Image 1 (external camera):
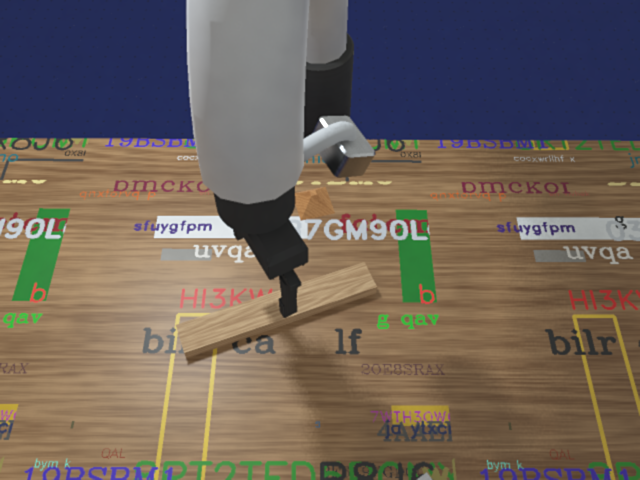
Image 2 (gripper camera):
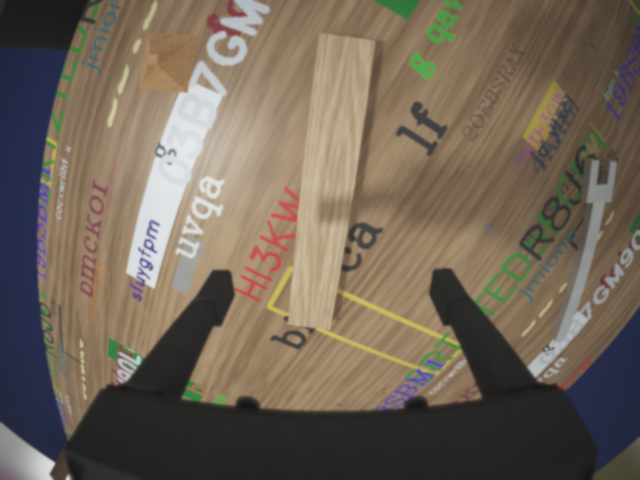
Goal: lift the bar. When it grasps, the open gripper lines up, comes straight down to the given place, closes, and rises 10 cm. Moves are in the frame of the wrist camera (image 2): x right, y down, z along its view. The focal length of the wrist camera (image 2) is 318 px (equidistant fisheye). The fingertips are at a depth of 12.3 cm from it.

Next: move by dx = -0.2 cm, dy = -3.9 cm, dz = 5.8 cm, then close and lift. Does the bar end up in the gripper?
No.

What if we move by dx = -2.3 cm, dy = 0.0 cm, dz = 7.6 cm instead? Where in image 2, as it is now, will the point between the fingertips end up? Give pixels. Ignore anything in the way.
[291, 267]

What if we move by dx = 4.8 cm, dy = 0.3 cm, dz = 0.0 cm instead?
[448, 287]

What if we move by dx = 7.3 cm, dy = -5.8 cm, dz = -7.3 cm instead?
[616, 84]

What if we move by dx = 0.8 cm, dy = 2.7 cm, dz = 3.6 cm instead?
[344, 326]
